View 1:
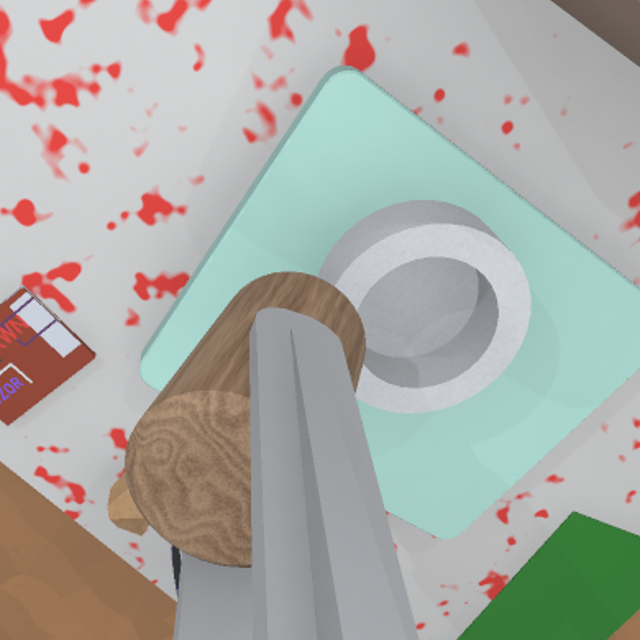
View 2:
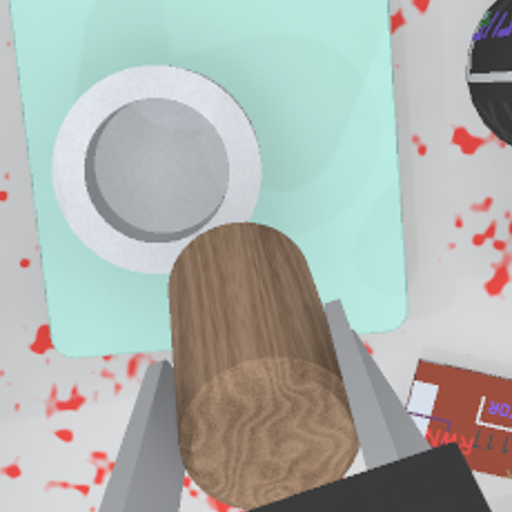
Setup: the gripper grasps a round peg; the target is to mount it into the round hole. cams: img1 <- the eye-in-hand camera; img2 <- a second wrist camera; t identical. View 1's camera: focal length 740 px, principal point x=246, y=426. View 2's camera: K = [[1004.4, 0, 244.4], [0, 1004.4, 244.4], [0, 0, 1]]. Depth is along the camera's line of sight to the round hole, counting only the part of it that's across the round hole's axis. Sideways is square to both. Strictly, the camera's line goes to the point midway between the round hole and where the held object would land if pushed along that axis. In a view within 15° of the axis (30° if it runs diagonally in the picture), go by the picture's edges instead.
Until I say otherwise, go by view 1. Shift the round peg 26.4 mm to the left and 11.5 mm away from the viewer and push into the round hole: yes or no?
No. That move goes the wrong way. Tilt the round peg's tail end 13 degrees to the right and 10 degrees away from the viewer, pivoting on its tip. Move the round peg 26.4 mm to the right and 11.5 mm away from the viewer. Then push it straight in.
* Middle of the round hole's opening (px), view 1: x=425, y=326
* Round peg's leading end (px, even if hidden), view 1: x=293, y=339
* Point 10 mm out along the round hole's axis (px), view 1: x=437, y=348
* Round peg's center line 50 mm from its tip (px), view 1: x=230, y=468
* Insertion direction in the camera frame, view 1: [-0.04, -0.56, 0.83]
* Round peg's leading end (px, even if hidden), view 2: x=239, y=283
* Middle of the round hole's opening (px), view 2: x=156, y=171
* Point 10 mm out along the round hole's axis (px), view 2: x=151, y=176
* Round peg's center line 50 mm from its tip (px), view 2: x=268, y=421
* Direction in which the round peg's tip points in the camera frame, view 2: [-0.10, -0.42, 0.90]
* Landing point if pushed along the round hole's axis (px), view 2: x=239, y=277
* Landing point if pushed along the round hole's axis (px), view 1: x=290, y=325

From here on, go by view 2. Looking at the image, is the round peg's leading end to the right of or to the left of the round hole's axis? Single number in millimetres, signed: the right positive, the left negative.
17.6

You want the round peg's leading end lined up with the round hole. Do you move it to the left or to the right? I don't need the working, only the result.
Left

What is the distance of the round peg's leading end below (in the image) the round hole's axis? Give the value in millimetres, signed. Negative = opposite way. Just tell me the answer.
22.9

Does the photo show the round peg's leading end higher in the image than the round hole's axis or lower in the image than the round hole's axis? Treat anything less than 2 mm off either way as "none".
Lower
